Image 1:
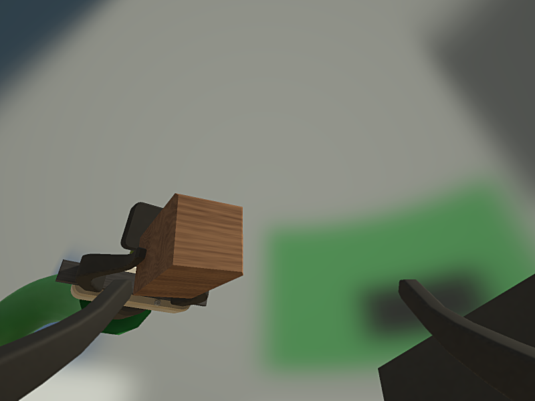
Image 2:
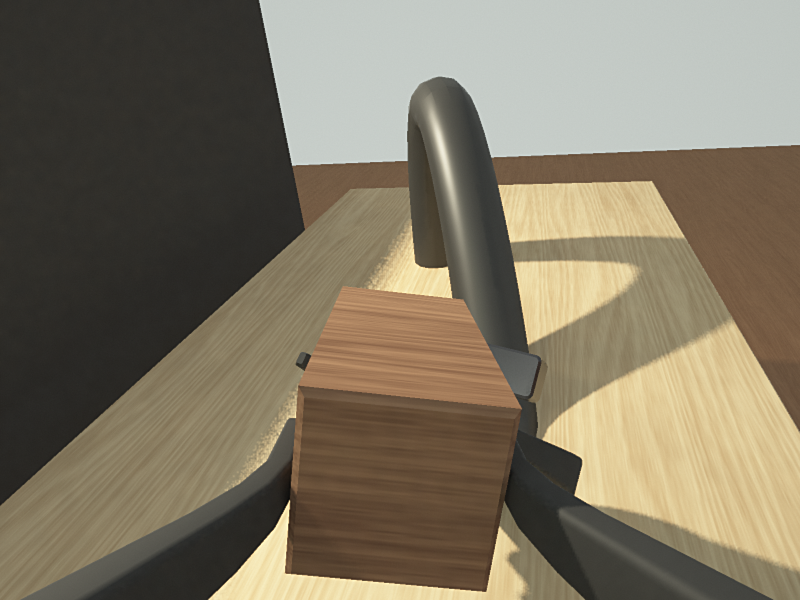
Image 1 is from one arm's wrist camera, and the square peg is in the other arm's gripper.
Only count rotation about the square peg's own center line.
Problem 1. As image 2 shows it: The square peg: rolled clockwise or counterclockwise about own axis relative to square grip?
Clockwise

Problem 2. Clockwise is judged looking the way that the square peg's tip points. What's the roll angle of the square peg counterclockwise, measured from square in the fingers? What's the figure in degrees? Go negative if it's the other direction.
-6.6
